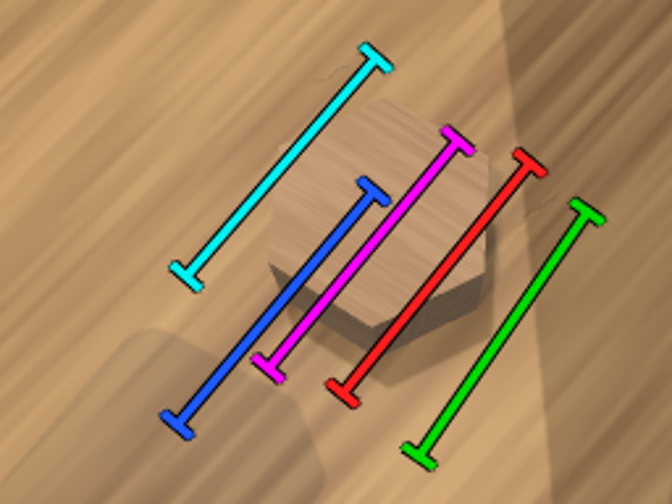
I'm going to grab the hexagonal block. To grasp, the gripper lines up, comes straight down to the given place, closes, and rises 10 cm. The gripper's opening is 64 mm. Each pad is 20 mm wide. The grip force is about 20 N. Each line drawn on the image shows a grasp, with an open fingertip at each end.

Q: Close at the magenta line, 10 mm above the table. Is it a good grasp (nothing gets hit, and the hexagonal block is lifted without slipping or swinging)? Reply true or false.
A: true
